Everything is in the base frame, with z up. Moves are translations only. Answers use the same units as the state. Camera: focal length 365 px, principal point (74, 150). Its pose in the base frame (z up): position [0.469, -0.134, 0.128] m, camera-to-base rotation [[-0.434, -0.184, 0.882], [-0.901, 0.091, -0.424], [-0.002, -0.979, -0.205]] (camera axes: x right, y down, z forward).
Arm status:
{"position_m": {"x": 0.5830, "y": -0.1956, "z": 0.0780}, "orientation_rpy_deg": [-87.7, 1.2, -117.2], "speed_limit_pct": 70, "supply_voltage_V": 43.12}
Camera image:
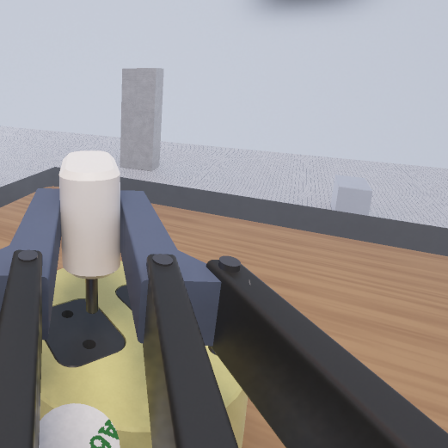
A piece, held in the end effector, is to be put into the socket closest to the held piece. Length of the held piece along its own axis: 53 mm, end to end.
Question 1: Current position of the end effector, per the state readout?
{"x": 0.5830, "y": -0.1956, "z": 0.0780}
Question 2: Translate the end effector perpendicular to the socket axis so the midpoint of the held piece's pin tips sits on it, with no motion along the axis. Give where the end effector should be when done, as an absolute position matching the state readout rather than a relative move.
{"x": 0.5847, "y": -0.1905, "z": 0.0780}
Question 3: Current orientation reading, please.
[-87.7, 1.2, -117.2]
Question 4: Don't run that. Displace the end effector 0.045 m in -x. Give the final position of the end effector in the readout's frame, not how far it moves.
{"x": 0.5380, "y": -0.1956, "z": 0.0780}
